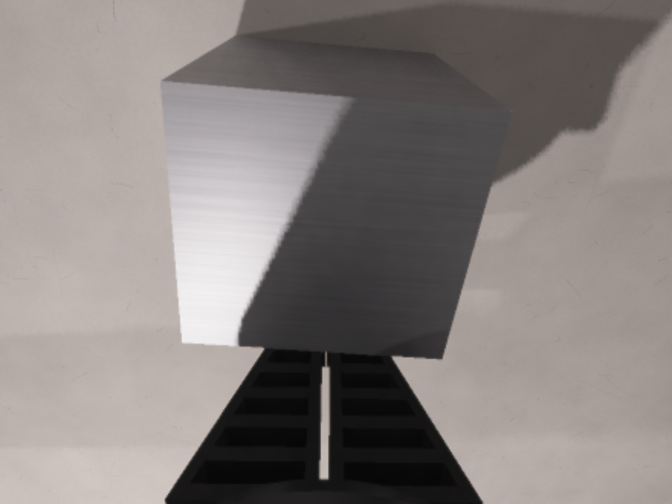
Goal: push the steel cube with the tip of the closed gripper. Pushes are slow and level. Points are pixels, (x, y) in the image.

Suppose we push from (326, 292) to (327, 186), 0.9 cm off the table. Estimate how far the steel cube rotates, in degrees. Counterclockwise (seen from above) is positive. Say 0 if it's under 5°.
0
